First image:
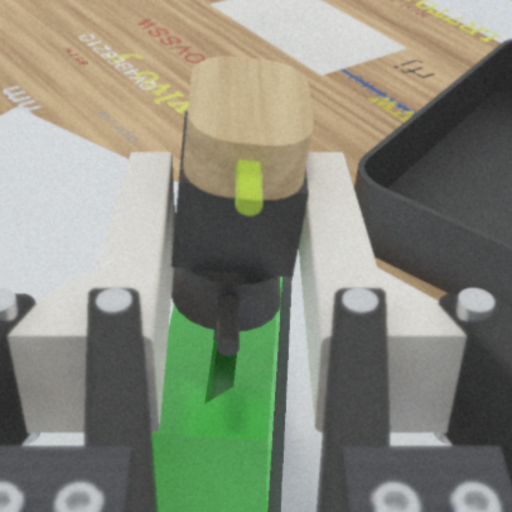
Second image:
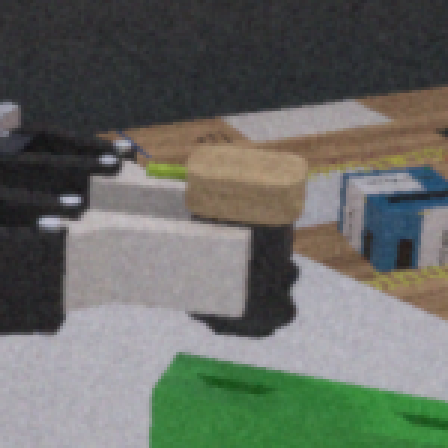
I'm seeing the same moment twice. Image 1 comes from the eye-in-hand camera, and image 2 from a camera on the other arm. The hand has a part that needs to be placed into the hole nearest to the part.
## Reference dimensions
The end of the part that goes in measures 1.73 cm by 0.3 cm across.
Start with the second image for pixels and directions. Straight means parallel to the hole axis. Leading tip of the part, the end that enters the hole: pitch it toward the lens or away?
Toward the lens
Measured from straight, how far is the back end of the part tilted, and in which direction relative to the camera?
6.2°, toward the camera
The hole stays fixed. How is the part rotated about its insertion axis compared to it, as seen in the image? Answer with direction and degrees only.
counterclockwise 4.7 degrees
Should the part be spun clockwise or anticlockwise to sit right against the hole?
clockwise
